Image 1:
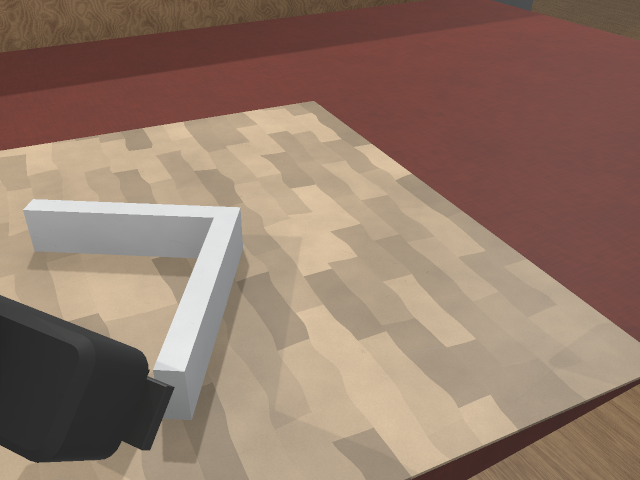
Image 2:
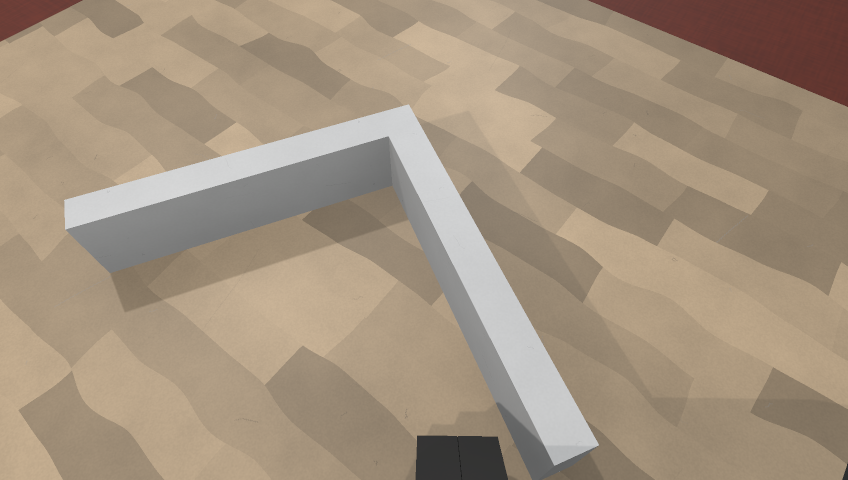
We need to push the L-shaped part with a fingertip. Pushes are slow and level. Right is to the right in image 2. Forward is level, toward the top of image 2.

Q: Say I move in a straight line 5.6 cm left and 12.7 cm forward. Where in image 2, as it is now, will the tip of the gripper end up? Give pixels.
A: [321, 156]

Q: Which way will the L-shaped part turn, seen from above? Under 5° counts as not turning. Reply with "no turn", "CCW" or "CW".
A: no turn
